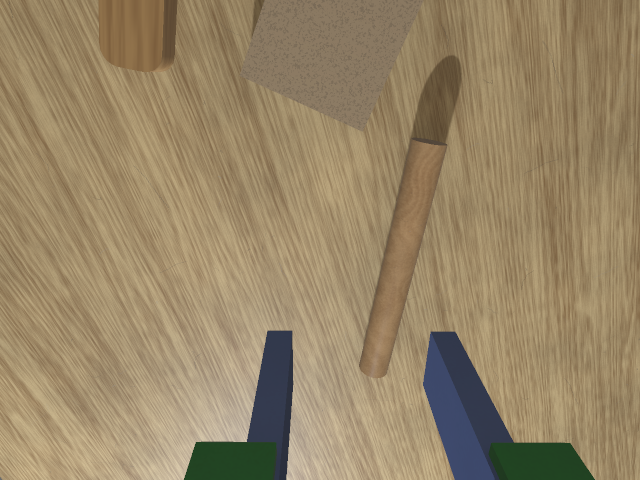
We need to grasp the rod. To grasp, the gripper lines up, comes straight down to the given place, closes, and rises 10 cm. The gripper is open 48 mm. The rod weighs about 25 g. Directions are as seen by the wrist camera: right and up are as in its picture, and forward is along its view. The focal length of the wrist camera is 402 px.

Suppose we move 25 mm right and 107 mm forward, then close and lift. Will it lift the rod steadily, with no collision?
Yes

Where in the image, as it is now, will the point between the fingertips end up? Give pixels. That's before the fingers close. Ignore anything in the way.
(382, 308)

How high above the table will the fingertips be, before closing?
7 mm

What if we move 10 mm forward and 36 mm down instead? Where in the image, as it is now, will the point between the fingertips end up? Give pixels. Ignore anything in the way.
(357, 444)

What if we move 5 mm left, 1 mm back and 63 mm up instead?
(345, 183)
